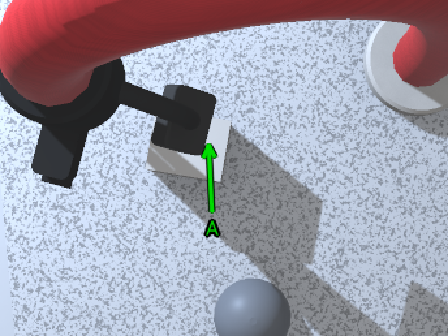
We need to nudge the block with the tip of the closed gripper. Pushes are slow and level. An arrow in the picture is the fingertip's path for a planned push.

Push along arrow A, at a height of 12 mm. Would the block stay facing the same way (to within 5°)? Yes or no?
No
